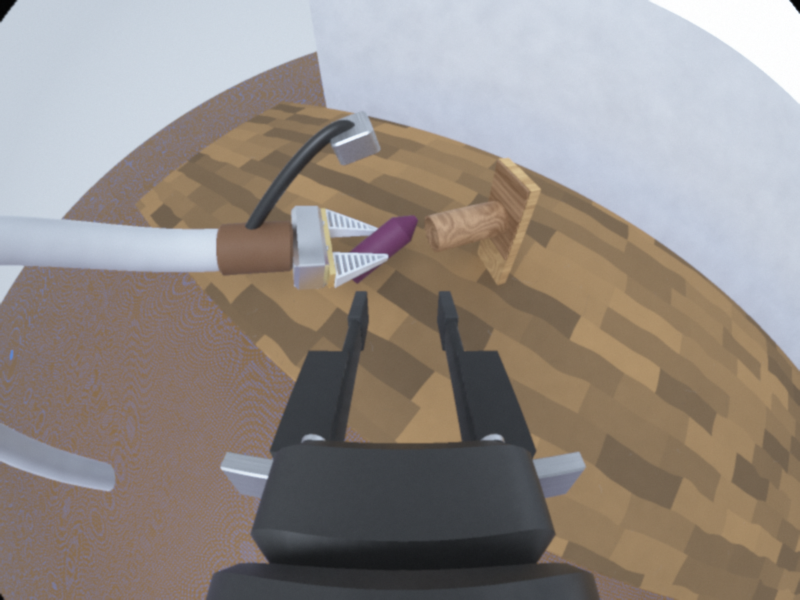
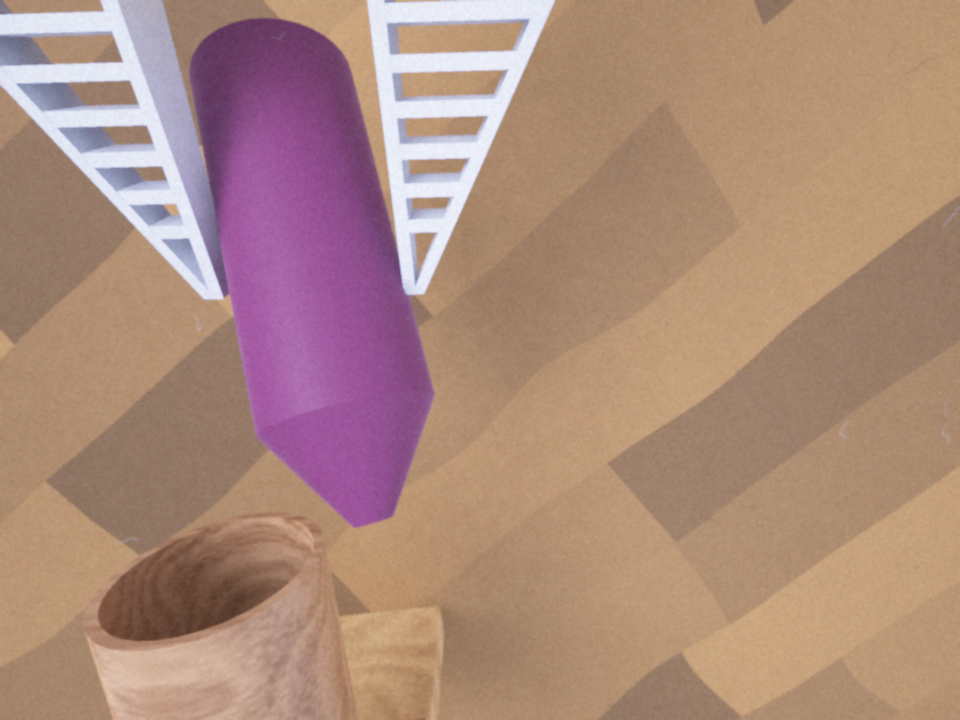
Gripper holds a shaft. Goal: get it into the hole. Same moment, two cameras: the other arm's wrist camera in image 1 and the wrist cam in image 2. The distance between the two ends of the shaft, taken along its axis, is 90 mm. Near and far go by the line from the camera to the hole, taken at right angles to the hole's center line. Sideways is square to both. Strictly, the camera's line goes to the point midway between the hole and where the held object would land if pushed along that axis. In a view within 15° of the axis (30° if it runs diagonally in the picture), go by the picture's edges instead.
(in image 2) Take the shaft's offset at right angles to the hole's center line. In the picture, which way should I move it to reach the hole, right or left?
left
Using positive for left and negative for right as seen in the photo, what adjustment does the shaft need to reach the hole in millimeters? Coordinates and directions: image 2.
+26.6 mm
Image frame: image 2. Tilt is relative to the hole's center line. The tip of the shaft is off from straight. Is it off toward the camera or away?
toward
